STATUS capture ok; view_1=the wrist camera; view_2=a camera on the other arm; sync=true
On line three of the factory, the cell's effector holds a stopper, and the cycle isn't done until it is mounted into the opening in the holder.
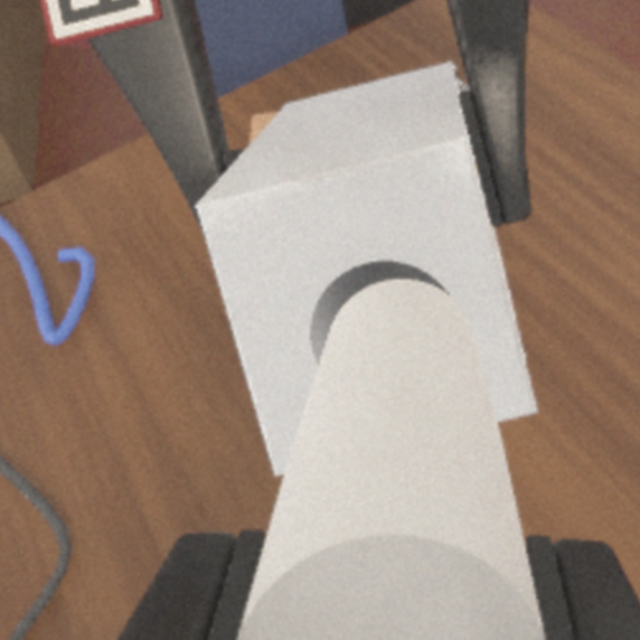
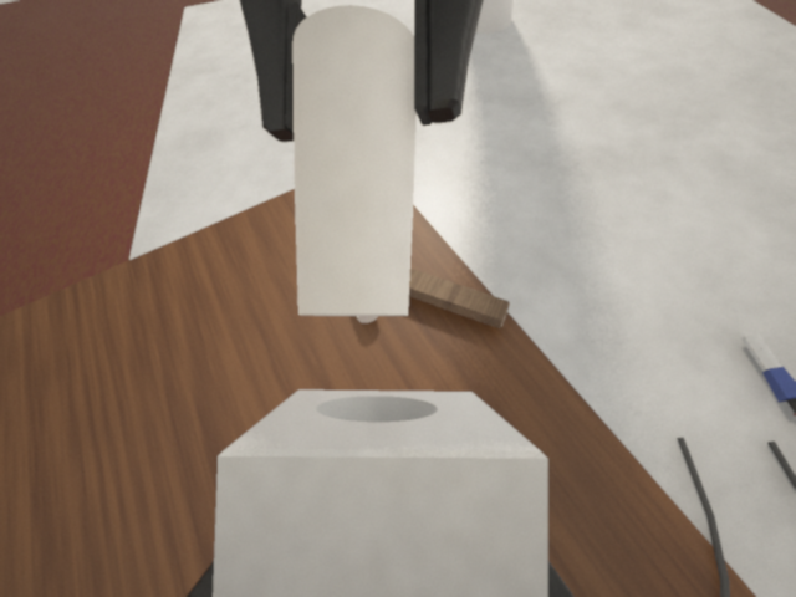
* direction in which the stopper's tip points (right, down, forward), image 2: [0.00, 1.00, -0.06]
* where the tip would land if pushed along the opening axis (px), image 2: (351, 412)
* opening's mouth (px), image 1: (385, 333)
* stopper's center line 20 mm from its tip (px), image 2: (355, 183)
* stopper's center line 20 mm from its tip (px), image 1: (398, 466)
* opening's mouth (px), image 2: (377, 407)
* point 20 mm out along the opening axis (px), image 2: (379, 280)
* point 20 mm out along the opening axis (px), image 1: (375, 423)
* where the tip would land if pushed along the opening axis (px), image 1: (405, 295)
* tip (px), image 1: (401, 350)

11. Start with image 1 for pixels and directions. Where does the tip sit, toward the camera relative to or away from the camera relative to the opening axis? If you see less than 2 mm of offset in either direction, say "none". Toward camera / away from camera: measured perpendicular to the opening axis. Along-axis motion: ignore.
toward

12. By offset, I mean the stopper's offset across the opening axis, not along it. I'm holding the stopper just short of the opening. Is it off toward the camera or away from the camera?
It's off toward the camera.

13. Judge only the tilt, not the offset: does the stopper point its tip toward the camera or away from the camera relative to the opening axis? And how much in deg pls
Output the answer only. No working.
0°
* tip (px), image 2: (353, 315)

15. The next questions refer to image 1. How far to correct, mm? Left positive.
2 mm

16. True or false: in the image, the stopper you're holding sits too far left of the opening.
False

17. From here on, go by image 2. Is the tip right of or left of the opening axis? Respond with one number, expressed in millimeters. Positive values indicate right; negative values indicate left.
-4
